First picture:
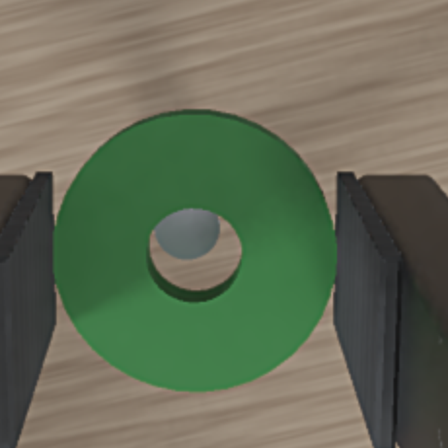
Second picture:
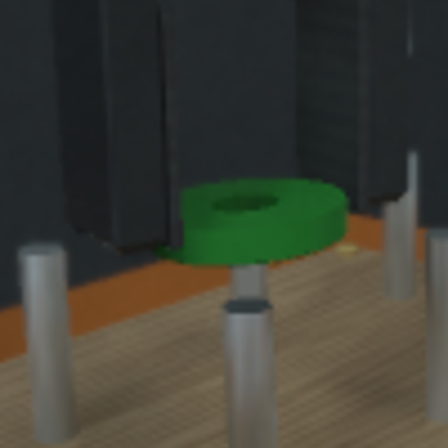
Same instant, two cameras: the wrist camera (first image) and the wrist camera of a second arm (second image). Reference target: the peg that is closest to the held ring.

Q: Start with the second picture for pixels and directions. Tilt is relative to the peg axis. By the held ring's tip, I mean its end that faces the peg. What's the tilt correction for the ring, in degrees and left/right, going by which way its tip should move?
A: 3° left

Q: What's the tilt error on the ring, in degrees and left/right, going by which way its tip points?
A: 3° right

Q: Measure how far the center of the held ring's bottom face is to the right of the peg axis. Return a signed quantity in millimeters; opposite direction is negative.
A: 0.5

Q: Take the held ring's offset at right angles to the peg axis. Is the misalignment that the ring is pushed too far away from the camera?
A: Yes

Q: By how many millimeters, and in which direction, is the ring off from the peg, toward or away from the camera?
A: 0.9 mm away from the camera
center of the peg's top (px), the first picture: [187, 228]
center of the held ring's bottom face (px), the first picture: [195, 244]
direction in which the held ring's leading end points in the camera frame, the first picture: [0.04, -0.17, 0.98]
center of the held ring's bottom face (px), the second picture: [247, 236]
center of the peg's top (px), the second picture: [246, 306]
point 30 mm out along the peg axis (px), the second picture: [237, 74]
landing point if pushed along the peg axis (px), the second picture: [250, 303]
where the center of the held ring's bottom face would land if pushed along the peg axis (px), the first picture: [195, 223]
